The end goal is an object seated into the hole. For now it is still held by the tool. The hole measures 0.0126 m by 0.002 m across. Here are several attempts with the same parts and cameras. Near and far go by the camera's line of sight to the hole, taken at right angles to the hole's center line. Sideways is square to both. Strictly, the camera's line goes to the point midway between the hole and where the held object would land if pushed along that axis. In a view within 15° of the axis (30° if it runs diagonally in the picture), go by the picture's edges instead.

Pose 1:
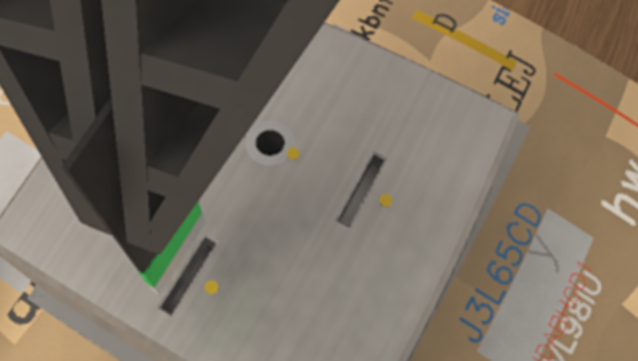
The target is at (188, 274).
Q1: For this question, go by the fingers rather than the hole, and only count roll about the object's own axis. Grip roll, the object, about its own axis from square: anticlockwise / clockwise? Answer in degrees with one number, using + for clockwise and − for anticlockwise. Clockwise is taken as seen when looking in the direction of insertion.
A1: 8

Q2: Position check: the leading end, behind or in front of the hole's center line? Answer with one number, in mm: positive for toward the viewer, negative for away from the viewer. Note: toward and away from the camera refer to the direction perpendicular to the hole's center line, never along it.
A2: 0.0

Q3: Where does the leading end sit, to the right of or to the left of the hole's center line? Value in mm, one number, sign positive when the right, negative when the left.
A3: 0.0

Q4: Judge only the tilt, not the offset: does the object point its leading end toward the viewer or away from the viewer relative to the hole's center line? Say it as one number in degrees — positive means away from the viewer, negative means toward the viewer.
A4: 0

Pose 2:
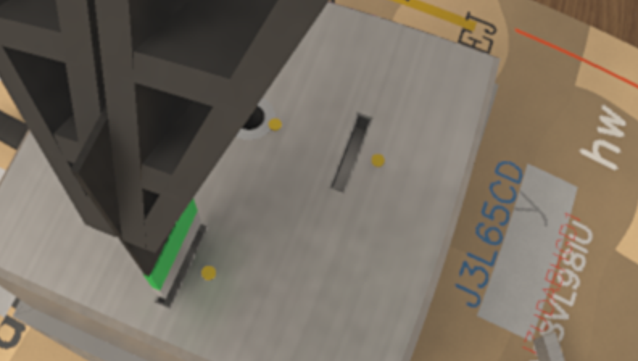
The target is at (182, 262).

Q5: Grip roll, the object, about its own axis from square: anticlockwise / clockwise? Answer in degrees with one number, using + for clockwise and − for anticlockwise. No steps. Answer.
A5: 0

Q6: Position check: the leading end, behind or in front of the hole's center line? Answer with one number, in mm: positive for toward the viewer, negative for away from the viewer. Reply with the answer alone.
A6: 0.0

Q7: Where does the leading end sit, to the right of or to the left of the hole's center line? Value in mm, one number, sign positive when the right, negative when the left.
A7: 0.0

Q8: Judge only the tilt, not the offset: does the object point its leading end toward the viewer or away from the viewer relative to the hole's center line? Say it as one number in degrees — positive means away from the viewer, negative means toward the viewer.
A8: 0

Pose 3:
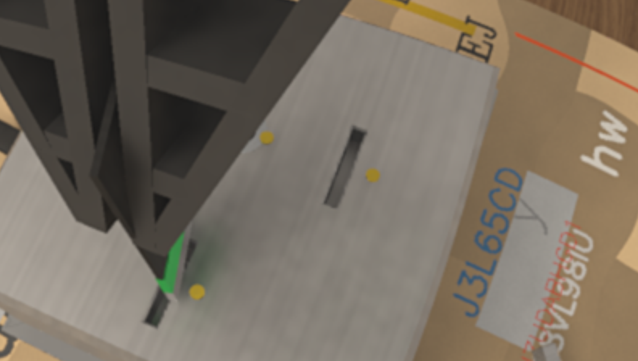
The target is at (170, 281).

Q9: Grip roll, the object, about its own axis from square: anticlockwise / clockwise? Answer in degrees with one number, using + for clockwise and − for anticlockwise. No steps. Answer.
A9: -14

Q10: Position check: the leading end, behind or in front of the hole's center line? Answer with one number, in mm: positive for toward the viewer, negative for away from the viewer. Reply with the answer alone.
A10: -2.1

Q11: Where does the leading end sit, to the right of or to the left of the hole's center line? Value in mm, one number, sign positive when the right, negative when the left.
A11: 2.8

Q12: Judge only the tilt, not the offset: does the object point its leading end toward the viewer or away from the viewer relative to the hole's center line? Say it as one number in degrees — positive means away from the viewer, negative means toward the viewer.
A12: 0

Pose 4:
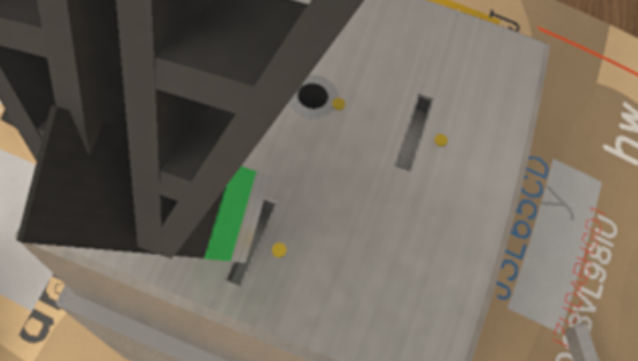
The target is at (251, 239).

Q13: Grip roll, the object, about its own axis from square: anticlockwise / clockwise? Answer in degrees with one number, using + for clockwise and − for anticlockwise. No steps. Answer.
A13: -4

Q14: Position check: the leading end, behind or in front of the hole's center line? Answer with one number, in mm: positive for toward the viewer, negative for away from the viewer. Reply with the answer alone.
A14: -1.5

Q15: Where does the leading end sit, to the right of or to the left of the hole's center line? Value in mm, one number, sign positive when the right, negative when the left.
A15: 0.7

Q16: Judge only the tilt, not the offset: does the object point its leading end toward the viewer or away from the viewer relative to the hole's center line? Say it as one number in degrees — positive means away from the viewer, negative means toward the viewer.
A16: 12

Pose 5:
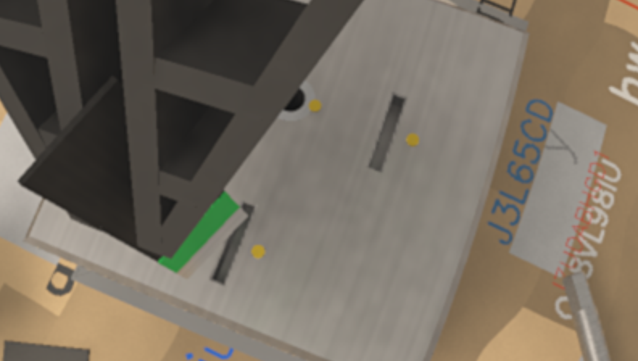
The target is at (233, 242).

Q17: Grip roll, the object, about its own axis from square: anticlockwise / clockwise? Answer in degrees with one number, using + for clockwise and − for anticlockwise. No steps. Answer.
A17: 23

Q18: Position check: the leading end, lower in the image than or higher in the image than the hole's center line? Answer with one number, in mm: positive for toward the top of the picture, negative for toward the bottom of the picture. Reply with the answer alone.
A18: -2.4

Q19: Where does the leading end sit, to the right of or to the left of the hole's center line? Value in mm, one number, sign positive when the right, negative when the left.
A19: -1.1

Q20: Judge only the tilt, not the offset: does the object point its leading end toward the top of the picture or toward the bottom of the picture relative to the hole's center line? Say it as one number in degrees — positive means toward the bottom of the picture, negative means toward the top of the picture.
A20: 4

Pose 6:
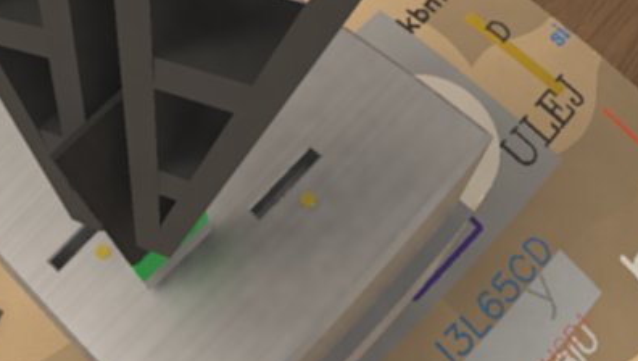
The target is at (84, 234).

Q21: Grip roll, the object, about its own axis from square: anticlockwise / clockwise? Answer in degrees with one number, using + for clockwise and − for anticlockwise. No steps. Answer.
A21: 21

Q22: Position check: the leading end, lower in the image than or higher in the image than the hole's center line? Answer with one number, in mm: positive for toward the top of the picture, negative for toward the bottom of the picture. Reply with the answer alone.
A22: -4.5

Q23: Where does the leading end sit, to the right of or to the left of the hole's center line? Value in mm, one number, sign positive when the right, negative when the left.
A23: 13.6

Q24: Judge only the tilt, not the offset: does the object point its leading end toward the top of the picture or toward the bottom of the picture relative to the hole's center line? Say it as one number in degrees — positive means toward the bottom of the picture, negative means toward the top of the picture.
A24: 2

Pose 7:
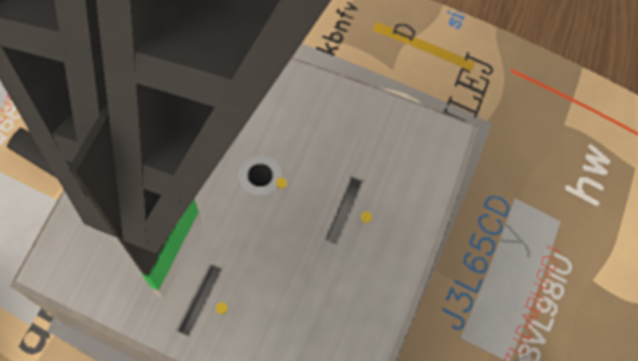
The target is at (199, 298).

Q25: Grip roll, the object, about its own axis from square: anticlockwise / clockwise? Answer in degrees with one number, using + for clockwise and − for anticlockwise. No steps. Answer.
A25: 2

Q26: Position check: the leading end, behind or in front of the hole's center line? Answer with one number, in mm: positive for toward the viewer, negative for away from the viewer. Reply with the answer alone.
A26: 0.1

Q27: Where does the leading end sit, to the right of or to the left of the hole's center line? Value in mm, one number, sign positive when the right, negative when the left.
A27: -0.1

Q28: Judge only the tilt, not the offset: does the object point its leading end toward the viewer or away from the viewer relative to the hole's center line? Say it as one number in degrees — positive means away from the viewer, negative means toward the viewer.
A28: 0
